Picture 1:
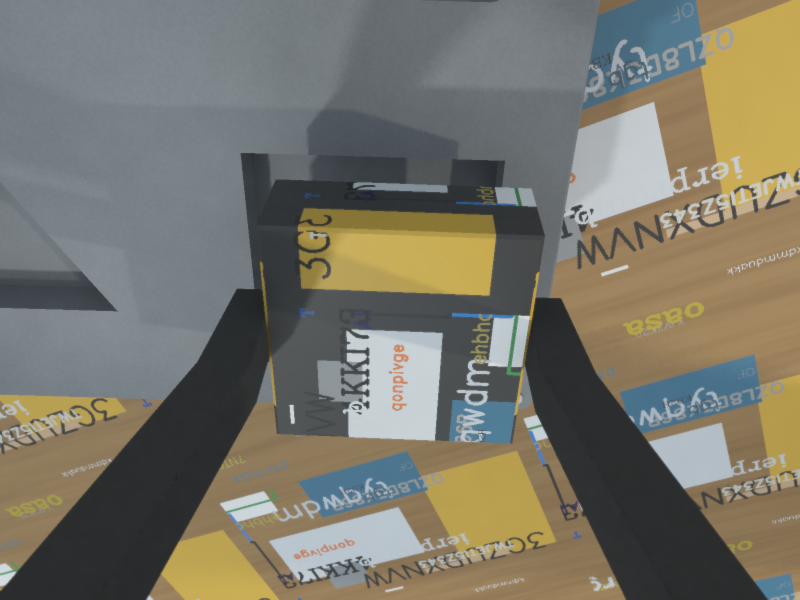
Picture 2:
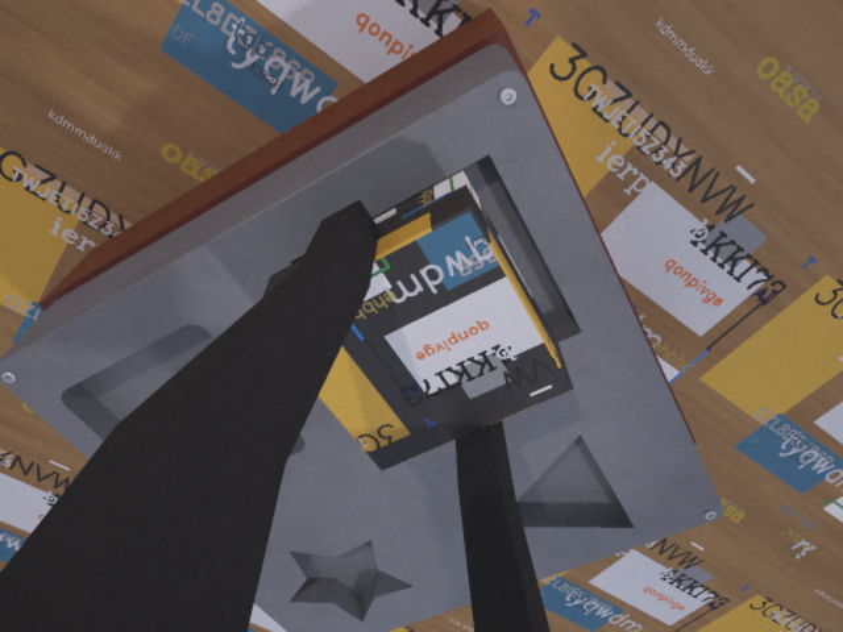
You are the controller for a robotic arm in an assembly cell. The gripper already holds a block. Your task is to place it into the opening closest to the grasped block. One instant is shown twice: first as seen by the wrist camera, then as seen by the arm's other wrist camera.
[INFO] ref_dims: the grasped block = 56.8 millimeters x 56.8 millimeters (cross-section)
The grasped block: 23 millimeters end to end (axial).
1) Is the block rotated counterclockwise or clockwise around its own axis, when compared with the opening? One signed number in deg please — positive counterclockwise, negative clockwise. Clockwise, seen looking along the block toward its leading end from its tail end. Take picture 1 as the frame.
0
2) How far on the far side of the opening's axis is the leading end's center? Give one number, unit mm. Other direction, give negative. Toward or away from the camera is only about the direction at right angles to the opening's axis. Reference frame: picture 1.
-3
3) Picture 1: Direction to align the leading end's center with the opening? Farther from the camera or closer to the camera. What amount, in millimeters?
Farther, 3 mm
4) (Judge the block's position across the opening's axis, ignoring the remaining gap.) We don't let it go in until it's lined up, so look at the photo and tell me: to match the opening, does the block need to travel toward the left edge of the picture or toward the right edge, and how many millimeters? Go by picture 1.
Toward the left edge, 7 mm
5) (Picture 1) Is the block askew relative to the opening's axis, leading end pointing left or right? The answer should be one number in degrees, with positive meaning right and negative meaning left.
1
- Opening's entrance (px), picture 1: (372, 270)
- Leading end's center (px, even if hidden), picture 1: (400, 289)
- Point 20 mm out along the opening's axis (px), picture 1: (368, 313)
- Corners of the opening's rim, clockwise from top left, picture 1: (240, 152), (505, 160), (481, 368), (261, 361)
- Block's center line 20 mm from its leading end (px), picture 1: (397, 338)
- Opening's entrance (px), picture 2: (440, 298)
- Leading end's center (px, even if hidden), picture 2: (419, 307)
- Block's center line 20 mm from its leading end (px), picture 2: (420, 350)
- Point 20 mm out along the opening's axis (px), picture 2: (442, 336)
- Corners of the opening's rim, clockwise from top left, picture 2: (289, 262), (489, 154), (582, 332), (402, 411)
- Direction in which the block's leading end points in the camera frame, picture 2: [-0.02, -0.53, 0.85]
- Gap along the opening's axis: 14 mm
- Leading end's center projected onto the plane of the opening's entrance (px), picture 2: (419, 283)
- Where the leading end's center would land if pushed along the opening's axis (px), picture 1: (400, 261)
